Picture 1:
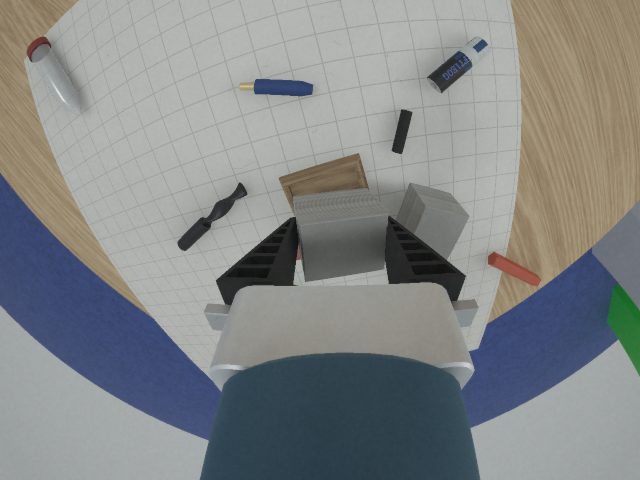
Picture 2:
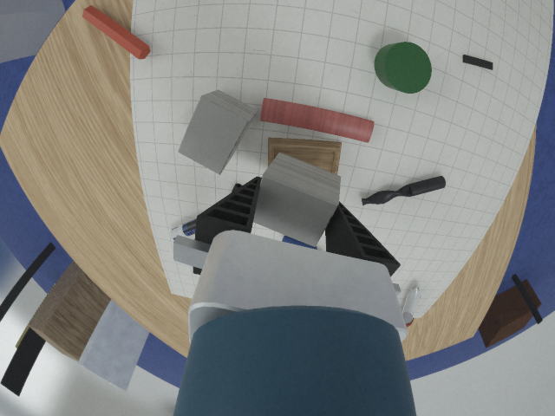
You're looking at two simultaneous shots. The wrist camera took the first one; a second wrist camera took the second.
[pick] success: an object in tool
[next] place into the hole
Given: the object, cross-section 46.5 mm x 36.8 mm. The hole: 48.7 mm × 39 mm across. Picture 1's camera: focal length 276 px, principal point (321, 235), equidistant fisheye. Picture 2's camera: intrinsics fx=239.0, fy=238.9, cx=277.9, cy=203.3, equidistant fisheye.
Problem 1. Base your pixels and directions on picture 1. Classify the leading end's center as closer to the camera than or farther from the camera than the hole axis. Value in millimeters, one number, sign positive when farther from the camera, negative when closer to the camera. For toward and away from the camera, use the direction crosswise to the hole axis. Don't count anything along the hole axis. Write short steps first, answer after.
Picture 1: leading end at (331, 217), hole at (329, 201)
Picture 2: leading end at (302, 184), hole at (303, 172)
Let g be the gap along the axis, d the offset away from picture 1's camera, and s the offset to the right in picture 1
s ≈ 1.3 mm
In picture 1 it looks 10.7 mm out along the axis: 0.45 g + 0.89 d - 0.01 s = 10.7
In picture 2 it looks 9.2 mm out along the axis: 0.42 g - 0.84 d - 0.33 s = 9.2
Solving: g = 23.4 mm, d = 0.2 mm
So: 0.2

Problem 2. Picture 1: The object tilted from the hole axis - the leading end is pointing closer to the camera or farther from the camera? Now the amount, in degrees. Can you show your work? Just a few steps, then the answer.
Leading end at (331, 217)
30 mm back along its center line: (342, 241)
If it were straight, that would be at (332, 244)
The difference has a component of 2.5 px closer to the camera
At about 1.47 px/mm, that's 2.5 / 1.47 = 1.7 mm
Its tail end leans asin(1.7 / 30) = 3° that way, so its leading end points farther from the camera
So: Farther, 3°

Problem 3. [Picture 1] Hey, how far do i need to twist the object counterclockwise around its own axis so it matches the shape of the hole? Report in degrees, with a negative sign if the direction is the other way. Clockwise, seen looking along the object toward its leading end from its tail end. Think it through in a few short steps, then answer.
Across its leading end, its midline runs from (297, 222) to (364, 213)
Matched to the hole, that would run from (299, 229) to (363, 205)
So it's rolled about 15° clockwise
So: 15
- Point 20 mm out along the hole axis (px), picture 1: (329, 214)
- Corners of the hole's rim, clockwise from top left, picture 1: (287, 187), (354, 167), (368, 214), (306, 231)
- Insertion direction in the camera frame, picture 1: [0.01, -0.56, 0.83]
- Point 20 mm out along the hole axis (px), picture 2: (303, 183)
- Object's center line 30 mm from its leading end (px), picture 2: (293, 206)
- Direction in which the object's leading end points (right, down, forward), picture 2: [0.26, -0.53, 0.81]
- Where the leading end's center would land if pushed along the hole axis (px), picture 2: (301, 171)
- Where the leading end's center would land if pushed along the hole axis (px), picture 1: (330, 201)

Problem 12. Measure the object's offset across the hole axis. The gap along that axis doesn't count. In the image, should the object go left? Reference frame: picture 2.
No

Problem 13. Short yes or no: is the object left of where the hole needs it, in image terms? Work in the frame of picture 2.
Yes
